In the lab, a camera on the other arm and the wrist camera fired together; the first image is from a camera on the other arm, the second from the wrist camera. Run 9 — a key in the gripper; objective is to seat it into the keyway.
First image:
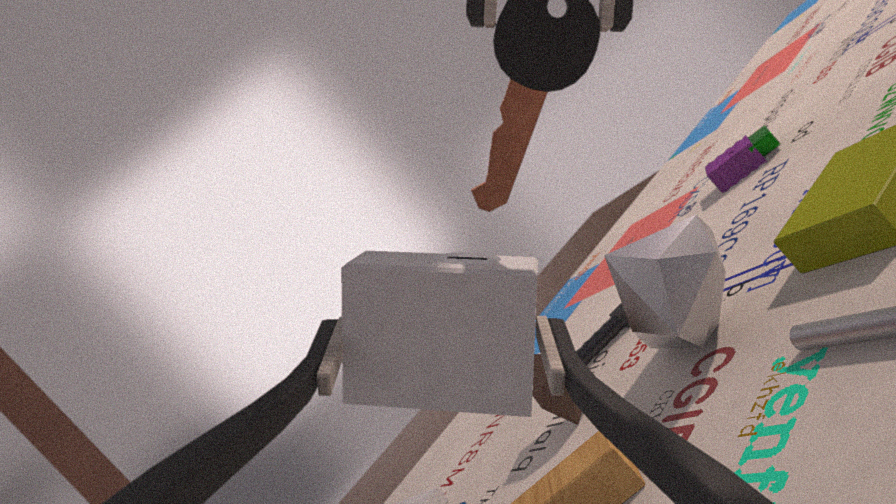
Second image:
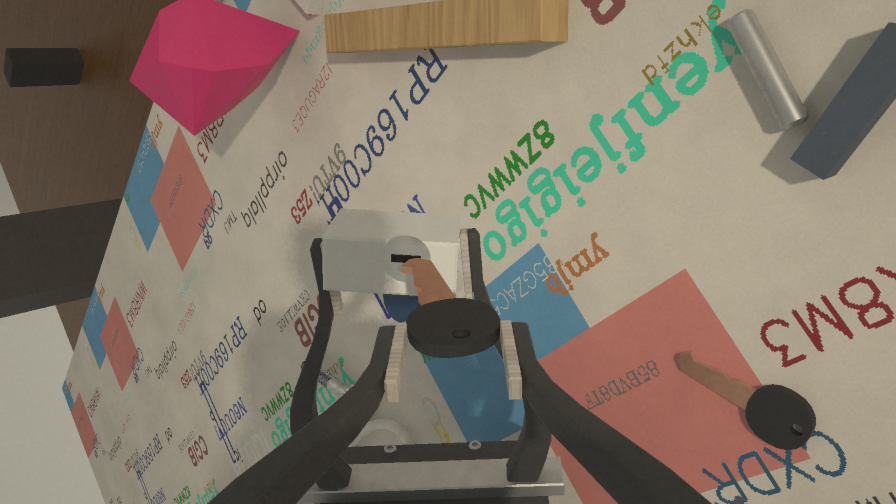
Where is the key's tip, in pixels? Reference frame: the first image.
(483, 209)

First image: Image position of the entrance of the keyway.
(467, 258)

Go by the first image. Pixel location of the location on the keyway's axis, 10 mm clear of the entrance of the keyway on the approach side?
(468, 210)

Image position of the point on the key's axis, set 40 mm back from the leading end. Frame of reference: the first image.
(552, 18)

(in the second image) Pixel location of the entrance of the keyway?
(405, 258)

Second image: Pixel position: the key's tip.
(413, 261)

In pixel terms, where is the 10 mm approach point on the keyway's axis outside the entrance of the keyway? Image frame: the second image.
(402, 271)

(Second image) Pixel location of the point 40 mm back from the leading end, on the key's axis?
(458, 334)

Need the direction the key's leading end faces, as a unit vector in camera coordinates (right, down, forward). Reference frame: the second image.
[-0.28, -0.37, 0.88]

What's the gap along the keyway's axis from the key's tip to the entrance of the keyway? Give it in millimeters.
10.0 mm

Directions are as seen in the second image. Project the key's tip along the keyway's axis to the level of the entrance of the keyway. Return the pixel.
(416, 249)

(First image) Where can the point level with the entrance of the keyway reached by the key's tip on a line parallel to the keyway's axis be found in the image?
(482, 256)

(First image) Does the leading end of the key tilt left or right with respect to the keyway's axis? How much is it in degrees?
Left, 18°

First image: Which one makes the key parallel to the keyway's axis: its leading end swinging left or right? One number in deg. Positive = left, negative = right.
-18

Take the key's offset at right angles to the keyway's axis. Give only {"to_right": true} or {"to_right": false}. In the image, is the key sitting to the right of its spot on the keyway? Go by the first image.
{"to_right": true}

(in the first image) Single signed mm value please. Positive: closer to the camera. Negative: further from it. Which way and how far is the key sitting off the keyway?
-2.6

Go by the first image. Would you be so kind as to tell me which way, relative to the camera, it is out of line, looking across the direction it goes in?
Away from the camera

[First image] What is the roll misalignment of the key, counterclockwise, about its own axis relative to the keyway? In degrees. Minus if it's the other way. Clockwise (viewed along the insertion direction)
7

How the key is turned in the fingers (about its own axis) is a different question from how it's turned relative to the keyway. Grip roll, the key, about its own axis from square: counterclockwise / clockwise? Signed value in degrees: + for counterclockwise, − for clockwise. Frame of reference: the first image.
2

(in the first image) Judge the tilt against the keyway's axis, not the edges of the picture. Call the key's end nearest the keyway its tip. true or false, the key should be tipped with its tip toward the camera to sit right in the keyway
true
